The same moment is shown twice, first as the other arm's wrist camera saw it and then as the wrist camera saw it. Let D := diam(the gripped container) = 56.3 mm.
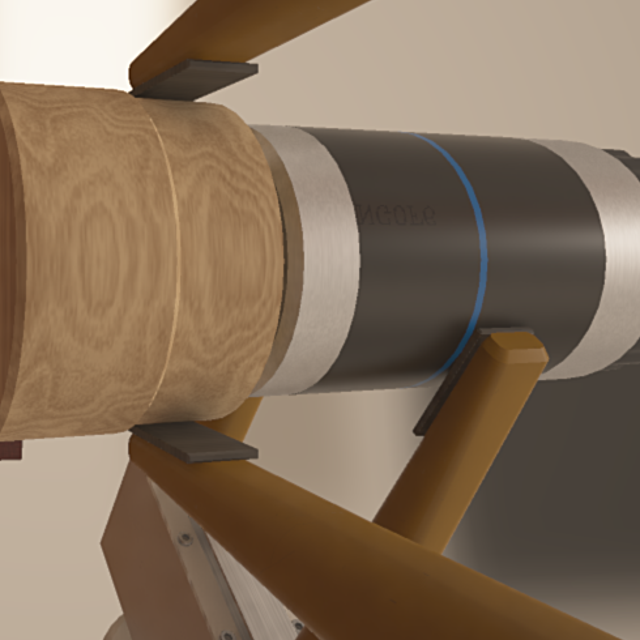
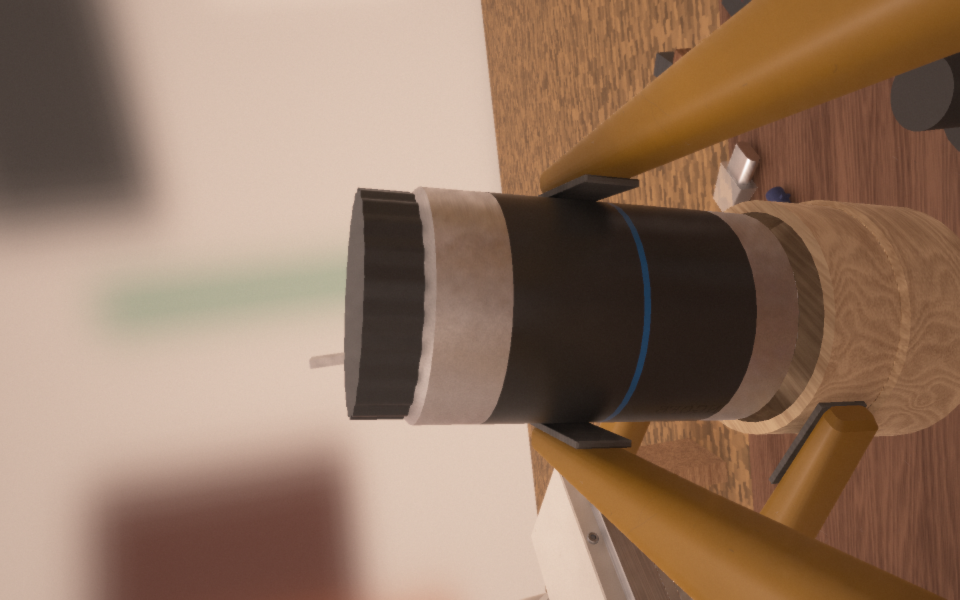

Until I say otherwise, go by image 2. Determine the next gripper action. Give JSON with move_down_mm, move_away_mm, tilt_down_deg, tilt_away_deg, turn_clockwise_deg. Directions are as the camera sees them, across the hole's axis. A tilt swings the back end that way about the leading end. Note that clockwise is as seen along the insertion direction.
{"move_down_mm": 0.0, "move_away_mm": -0.1, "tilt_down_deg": 0, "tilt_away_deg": 0, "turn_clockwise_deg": 0}

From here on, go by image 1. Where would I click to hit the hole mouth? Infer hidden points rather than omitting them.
(196, 261)

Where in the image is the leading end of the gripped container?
(216, 260)

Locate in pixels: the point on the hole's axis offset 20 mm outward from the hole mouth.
(281, 261)

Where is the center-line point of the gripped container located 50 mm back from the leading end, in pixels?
(415, 259)

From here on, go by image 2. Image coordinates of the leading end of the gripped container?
(728, 316)

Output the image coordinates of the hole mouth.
(742, 316)

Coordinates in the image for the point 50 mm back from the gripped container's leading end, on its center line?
(560, 310)

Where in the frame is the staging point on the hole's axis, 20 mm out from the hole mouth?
(679, 314)

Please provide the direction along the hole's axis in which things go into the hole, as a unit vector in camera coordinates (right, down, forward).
[0.96, 0.03, 0.27]

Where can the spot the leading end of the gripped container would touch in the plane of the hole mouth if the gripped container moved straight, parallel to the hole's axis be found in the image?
(742, 316)

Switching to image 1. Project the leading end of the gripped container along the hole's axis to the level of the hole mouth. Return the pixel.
(196, 260)
